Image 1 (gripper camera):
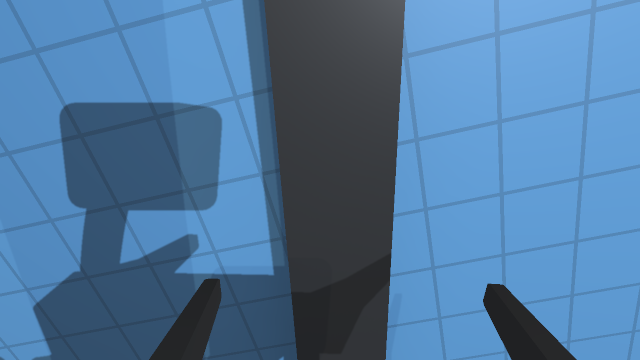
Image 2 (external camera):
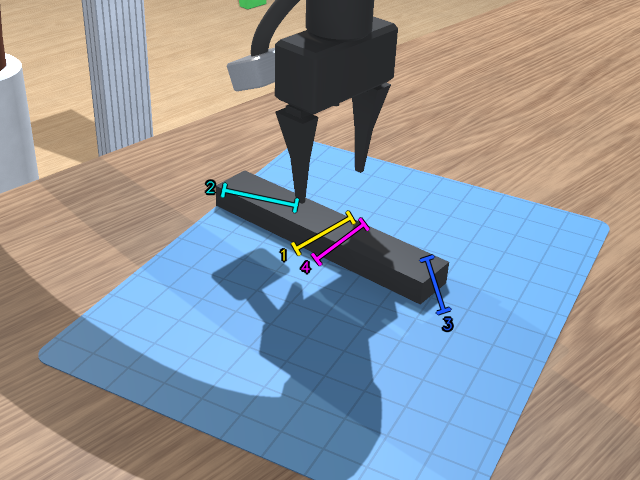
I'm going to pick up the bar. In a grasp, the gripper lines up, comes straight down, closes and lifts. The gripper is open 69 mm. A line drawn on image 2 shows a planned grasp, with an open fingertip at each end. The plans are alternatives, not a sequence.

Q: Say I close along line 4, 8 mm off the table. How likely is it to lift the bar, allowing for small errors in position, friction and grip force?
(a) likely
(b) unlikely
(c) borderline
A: a

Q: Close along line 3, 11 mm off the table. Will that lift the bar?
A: No.

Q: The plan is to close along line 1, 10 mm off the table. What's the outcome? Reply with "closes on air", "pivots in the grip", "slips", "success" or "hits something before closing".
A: success
